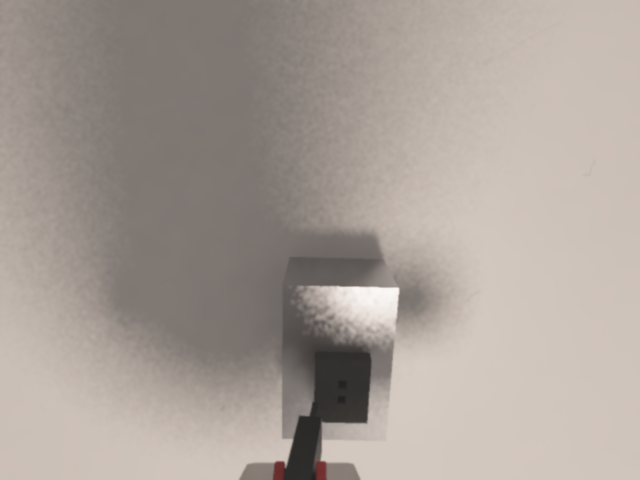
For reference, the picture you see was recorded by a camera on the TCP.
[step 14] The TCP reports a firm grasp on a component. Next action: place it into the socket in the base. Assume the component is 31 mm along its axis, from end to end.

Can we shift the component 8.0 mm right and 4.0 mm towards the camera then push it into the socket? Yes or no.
No. Tilt the component's back end 7 degrees right, pivoting on its tip. Then make that move, and guide it straight in.
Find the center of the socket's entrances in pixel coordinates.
(342,392)
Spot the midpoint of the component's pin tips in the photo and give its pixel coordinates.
(315,411)
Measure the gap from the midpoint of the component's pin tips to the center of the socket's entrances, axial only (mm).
3.1 mm
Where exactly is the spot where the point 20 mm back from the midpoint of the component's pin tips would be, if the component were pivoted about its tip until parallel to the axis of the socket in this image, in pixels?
(313,468)
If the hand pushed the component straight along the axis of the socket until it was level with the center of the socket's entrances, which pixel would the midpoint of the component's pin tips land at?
(315,404)
